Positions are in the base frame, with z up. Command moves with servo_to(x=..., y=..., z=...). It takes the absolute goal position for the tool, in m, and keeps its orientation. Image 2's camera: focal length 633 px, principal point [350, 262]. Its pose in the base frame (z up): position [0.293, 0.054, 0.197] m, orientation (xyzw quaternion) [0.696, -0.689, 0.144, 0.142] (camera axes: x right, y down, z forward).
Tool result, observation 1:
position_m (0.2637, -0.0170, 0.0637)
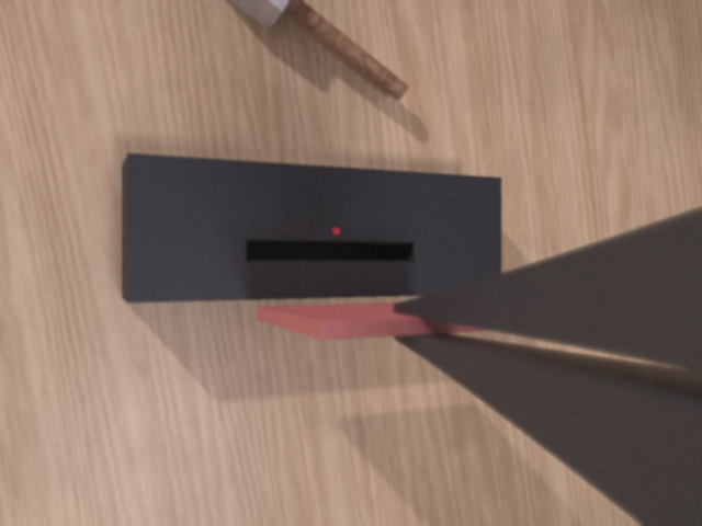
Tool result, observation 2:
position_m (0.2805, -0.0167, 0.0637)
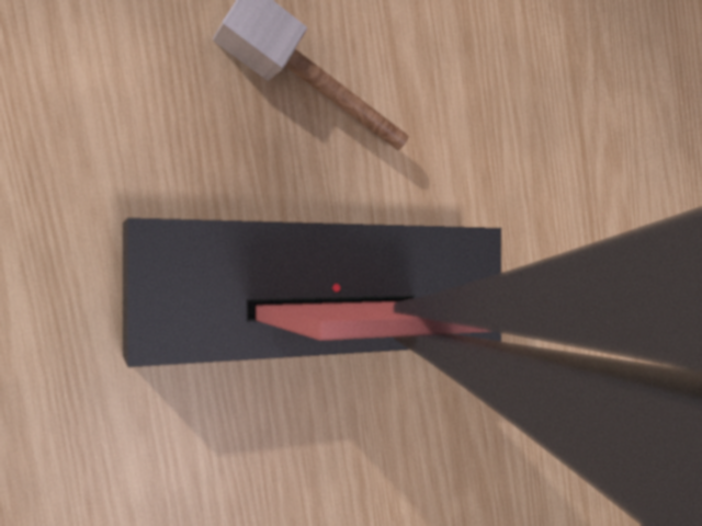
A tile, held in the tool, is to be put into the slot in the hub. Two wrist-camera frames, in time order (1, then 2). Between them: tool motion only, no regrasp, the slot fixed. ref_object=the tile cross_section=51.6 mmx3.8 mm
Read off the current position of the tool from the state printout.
(0.2805, -0.0167, 0.0637)
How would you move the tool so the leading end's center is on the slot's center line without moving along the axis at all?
servo_to(x=0.2808, y=-0.0163, z=0.0637)
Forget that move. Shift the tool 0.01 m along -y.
servo_to(x=0.2805, y=-0.0267, z=0.0637)
